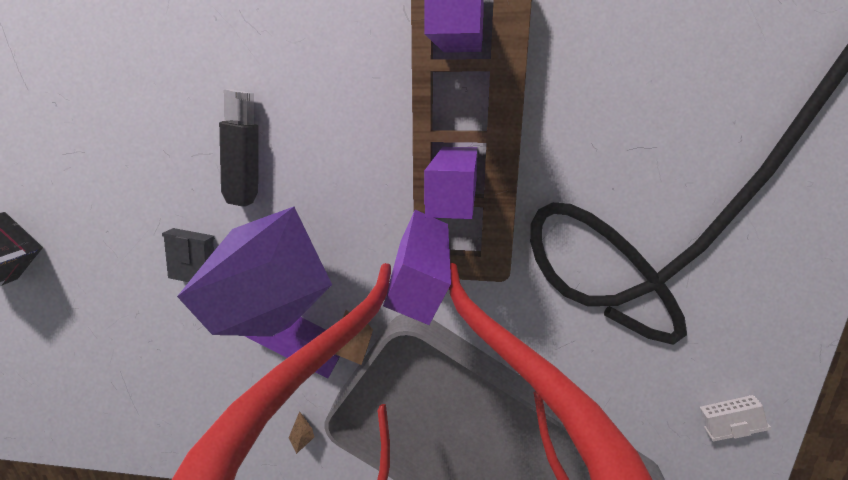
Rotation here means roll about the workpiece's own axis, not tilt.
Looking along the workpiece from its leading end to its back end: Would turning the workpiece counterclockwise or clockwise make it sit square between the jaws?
Clockwise
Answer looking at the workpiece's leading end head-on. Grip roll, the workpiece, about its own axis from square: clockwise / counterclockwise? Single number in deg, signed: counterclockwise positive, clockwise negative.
+24
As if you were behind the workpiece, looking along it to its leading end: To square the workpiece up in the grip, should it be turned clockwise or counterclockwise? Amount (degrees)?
Counterclockwise, 24°
